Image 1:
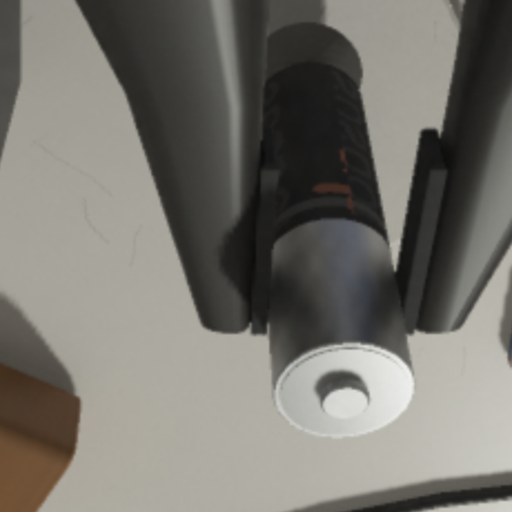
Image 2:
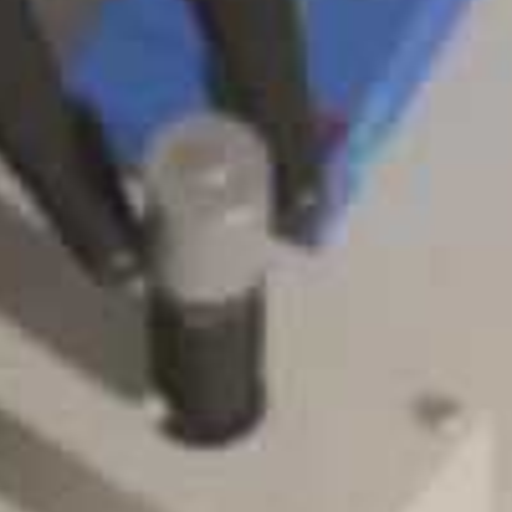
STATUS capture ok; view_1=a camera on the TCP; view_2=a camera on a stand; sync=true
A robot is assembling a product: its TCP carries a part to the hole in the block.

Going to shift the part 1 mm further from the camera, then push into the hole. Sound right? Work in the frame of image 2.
No. Swing the part's rear end 2° to the left and 7° further from the camera, pivoting on its leading end. Then make that move, and slide it straight in.
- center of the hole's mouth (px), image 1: (303, 78)
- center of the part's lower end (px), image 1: (307, 108)
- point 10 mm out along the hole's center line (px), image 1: (309, 112)
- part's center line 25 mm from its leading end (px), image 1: (323, 233)
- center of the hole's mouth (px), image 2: (207, 398)
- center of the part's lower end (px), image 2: (206, 372)
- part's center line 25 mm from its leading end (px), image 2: (206, 274)
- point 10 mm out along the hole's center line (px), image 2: (202, 352)
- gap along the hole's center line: 7 mm
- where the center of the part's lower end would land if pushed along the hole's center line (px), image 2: (209, 404)
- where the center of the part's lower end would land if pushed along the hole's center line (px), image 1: (303, 84)

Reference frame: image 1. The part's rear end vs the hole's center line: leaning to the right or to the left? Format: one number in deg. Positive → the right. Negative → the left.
-1
